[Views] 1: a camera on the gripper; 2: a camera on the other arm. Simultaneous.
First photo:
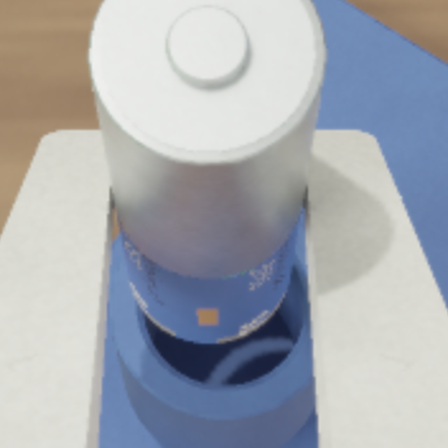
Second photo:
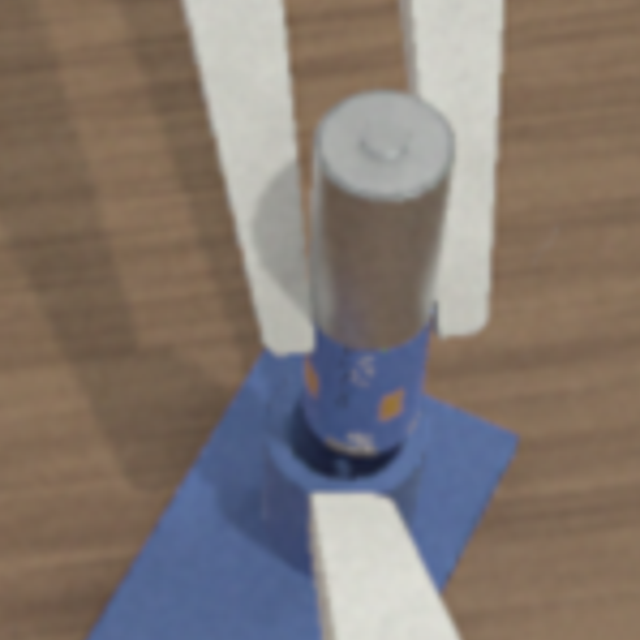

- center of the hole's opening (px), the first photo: (224, 303)
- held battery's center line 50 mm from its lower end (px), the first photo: (208, 114)
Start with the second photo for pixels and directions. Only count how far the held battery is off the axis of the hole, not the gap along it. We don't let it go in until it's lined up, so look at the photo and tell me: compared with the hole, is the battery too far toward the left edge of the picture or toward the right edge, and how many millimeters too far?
Toward the right edge, 2.1 mm
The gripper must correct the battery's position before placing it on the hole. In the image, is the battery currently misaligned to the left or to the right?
To the right
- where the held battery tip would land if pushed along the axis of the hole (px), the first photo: (209, 286)
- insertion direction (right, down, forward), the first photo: [0.00, 0.39, 0.92]
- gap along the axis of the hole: 10.3 mm
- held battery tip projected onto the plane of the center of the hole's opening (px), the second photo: (357, 436)
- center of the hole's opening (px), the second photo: (345, 427)
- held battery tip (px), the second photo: (361, 404)
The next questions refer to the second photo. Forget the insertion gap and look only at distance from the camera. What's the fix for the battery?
Move it away from the camera.
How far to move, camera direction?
1.5 mm away from the camera.
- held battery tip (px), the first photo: (209, 262)
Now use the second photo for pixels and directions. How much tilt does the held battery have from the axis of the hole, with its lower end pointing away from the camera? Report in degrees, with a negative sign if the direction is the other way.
-1
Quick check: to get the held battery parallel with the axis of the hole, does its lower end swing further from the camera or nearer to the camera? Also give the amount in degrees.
further, 1°
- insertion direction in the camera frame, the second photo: [0.05, 0.51, 0.86]
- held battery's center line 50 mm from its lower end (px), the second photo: (378, 213)
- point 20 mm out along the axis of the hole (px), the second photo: (351, 363)
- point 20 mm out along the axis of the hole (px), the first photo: (225, 255)
